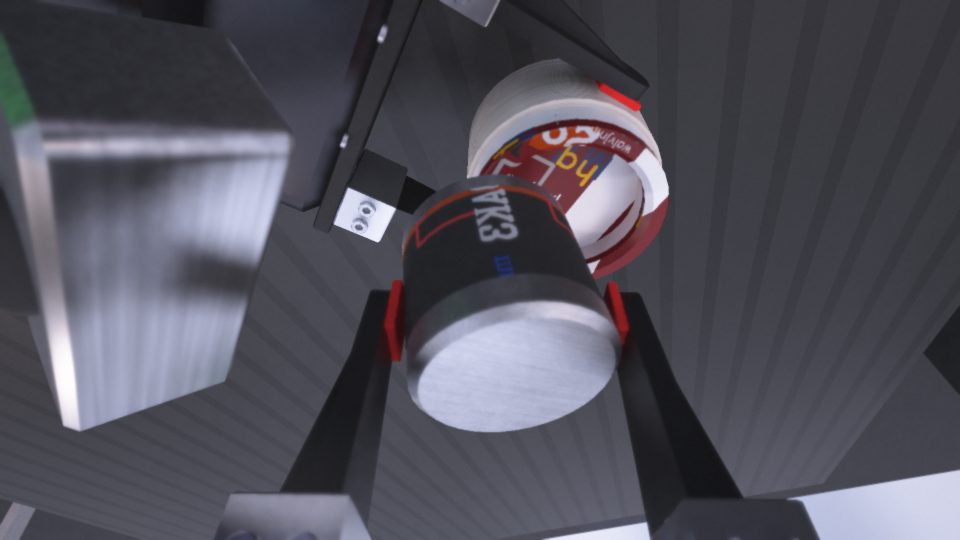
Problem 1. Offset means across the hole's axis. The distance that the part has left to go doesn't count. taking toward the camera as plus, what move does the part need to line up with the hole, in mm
-6.8 mm

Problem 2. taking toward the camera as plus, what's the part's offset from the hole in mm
+6.8 mm

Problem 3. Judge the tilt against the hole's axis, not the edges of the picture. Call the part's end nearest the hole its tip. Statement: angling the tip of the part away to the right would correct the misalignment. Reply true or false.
true

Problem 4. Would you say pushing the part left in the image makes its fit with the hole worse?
Yes
